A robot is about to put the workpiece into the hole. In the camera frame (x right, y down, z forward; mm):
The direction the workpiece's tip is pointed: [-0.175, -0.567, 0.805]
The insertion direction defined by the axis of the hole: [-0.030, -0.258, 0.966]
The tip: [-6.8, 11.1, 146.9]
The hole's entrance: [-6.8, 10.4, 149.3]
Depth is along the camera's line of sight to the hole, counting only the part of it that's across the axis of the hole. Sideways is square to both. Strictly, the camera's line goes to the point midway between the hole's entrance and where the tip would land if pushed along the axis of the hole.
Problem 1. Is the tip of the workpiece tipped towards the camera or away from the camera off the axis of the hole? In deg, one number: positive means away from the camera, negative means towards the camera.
-20
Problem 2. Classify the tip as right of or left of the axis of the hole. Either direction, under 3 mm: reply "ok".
ok
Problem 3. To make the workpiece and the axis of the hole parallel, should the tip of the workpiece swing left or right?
right
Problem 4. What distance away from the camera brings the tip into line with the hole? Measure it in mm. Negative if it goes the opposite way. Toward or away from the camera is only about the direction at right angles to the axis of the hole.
0
